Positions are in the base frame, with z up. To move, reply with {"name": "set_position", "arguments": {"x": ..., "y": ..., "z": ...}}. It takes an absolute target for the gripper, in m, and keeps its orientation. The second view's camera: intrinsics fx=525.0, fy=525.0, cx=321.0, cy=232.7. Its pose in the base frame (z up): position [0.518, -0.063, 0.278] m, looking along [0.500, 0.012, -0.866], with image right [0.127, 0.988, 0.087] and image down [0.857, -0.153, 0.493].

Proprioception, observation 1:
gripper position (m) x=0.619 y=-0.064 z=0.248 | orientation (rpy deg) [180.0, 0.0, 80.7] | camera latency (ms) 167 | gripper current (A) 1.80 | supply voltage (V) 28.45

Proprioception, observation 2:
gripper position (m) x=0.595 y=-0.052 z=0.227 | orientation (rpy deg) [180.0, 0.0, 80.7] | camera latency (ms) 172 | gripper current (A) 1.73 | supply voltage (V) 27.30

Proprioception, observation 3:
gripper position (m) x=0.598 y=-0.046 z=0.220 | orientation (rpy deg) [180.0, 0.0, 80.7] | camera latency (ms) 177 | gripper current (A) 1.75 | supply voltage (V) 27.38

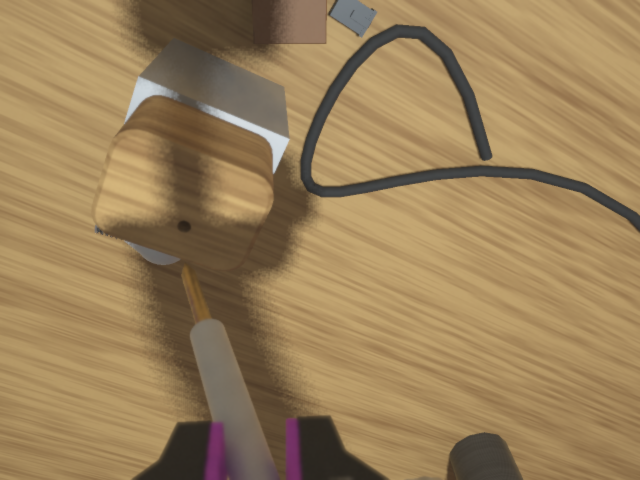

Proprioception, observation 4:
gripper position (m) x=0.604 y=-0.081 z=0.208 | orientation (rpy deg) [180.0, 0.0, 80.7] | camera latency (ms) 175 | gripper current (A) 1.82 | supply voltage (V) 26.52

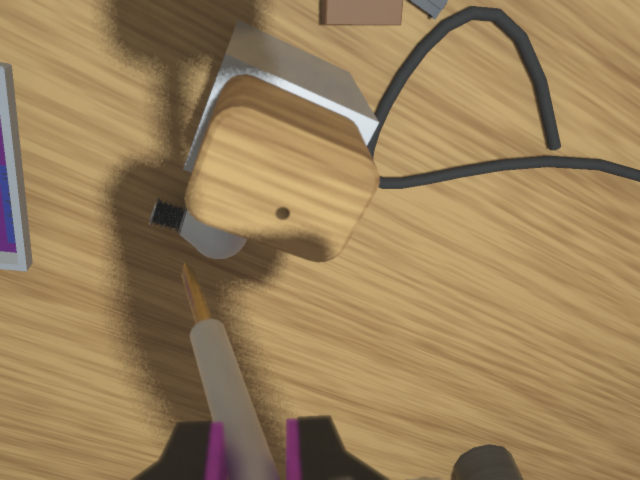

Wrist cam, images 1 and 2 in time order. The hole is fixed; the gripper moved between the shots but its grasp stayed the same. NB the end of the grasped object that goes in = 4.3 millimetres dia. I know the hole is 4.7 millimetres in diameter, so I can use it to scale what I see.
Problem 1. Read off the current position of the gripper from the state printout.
x=0.604 y=-0.081 z=0.208

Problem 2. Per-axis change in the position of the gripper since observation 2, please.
x=0.009 y=-0.029 z=-0.019

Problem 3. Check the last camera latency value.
175 ms

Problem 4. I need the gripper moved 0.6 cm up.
{"name": "set_position", "arguments": {"x": 0.604, "y": -0.081, "z": 0.214}}
